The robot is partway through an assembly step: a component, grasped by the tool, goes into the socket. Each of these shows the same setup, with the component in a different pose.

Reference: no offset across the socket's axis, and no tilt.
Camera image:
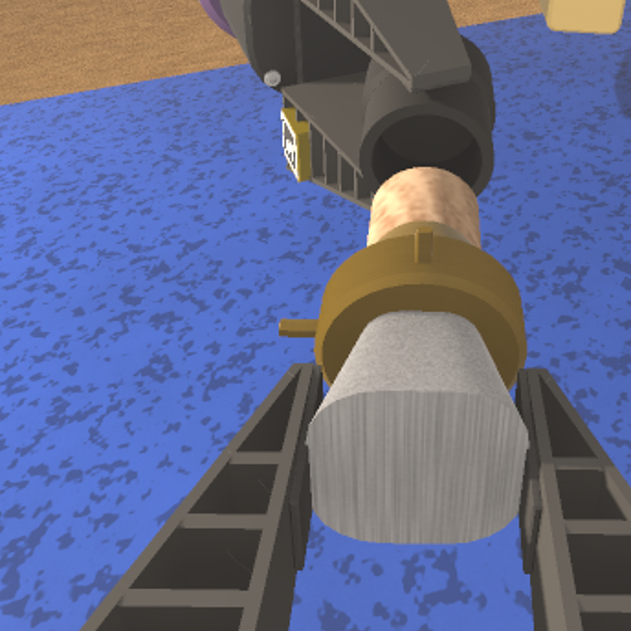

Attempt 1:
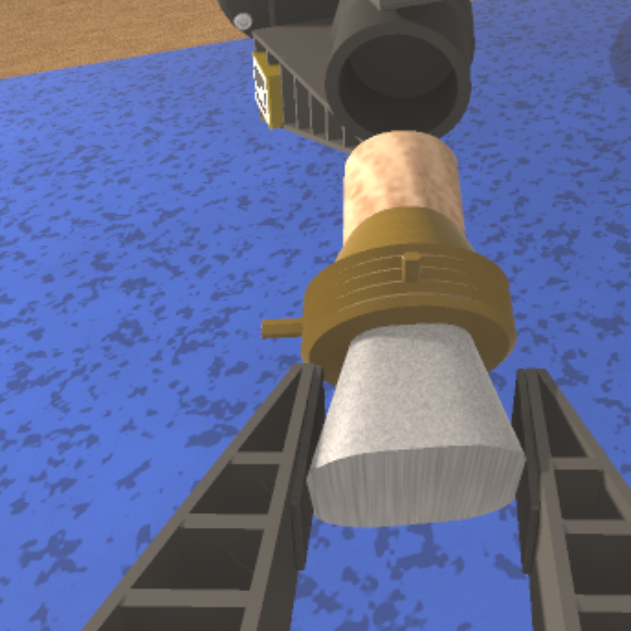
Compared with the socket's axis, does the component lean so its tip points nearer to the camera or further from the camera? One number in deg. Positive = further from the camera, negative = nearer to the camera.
-16.6
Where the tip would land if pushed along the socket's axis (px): (404, 123)
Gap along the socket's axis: 14.9 mm
